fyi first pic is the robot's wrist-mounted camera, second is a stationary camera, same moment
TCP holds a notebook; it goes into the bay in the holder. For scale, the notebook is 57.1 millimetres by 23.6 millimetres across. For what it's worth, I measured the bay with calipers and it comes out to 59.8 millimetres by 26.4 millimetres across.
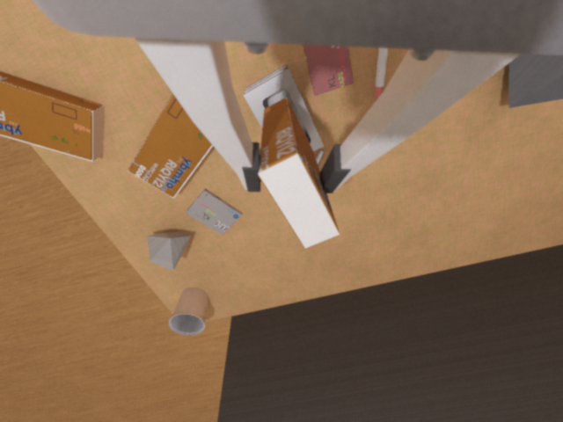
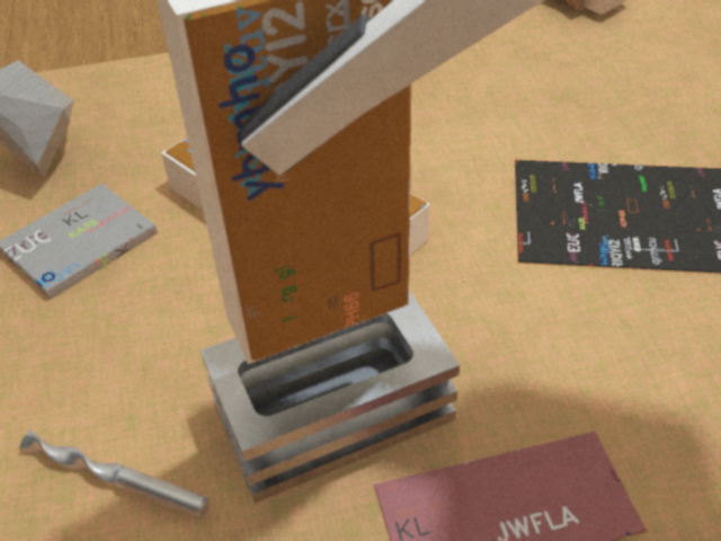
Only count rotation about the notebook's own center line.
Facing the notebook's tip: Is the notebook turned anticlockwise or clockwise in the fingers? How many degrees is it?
Clockwise, 30°

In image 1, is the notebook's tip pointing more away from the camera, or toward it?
Away
